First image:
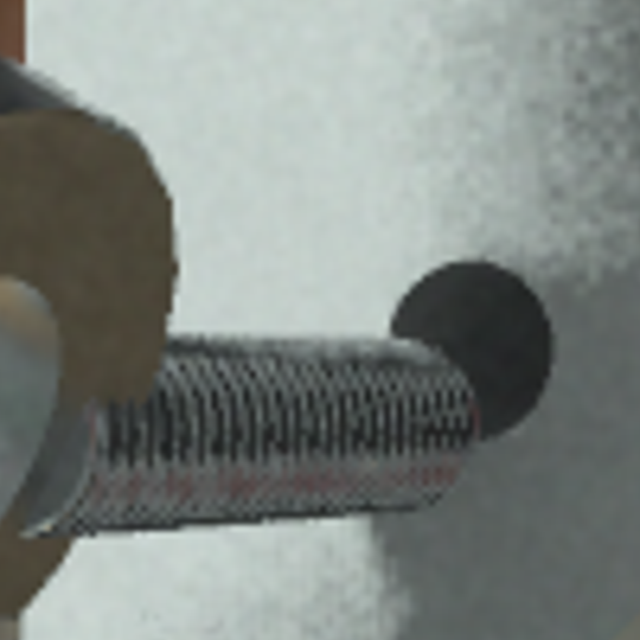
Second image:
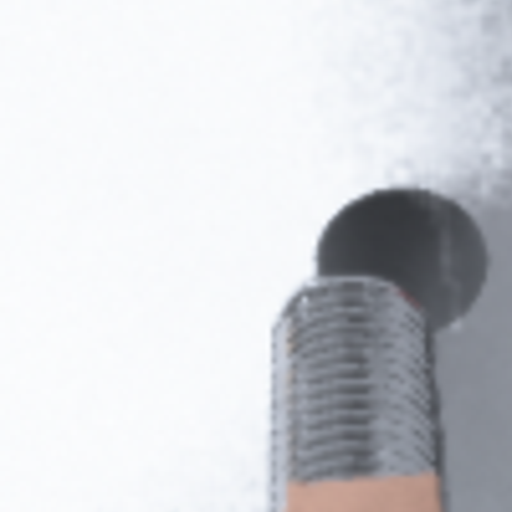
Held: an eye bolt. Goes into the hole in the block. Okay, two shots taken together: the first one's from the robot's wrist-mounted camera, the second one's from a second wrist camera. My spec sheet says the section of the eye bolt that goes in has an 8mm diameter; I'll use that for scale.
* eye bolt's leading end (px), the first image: [405, 425]
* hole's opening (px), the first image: [469, 350]
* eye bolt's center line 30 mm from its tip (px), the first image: [37, 435]
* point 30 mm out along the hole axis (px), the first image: [136, 332]
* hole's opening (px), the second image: [400, 263]
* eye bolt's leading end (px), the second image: [352, 340]
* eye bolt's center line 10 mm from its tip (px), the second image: [357, 454]
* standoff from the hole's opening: 1 mm
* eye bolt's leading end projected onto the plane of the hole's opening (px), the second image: [351, 331]
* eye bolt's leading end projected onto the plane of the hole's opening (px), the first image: [414, 425]
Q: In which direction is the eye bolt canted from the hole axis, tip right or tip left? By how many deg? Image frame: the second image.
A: right, 2°
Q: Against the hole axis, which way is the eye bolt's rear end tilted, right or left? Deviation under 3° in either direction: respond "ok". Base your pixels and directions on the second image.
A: ok
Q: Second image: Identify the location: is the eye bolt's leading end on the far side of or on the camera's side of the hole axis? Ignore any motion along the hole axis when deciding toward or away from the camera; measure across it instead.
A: far side
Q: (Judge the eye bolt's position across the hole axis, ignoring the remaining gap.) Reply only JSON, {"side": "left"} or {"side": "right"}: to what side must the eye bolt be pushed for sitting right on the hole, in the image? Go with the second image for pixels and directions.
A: {"side": "right"}
